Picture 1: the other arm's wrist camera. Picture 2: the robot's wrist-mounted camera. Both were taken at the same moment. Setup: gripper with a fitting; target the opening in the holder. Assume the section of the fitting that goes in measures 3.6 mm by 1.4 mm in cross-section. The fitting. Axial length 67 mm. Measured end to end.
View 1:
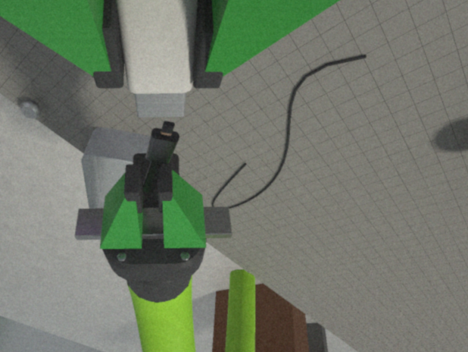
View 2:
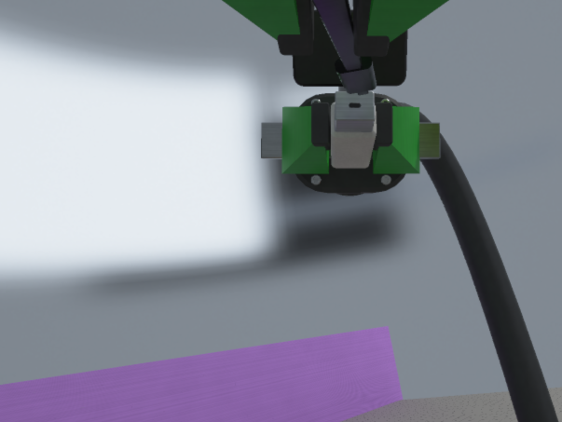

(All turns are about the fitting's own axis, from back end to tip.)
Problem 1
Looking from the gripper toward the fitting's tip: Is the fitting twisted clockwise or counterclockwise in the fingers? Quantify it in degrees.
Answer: 8° counterclockwise
